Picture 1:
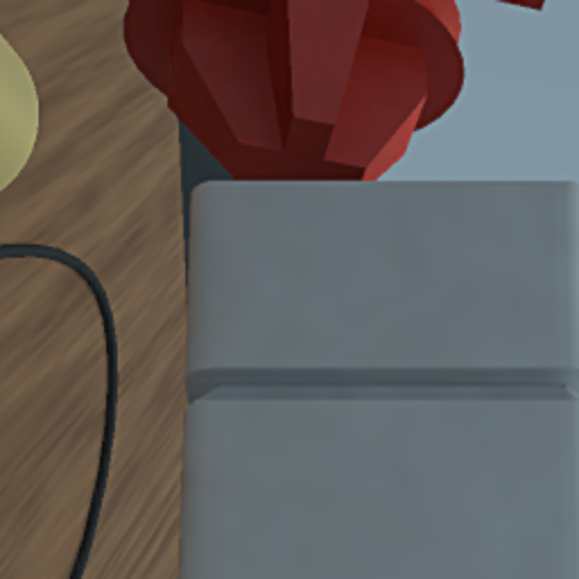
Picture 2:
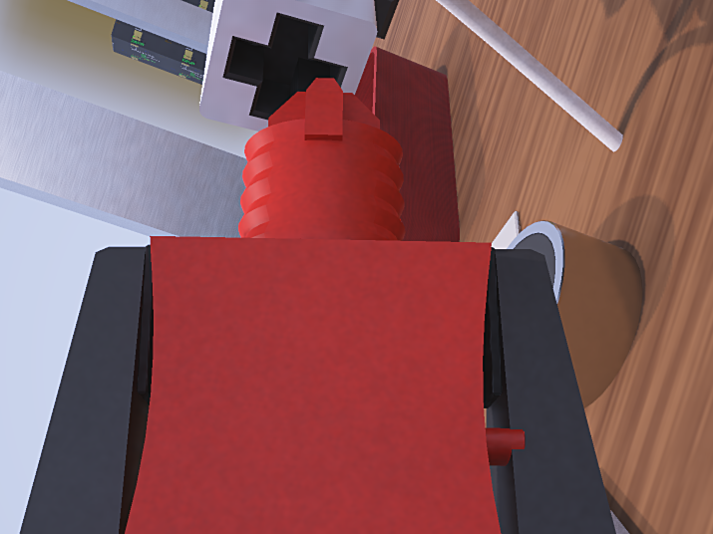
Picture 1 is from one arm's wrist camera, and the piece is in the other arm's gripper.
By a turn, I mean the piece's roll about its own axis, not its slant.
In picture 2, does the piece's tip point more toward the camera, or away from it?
away
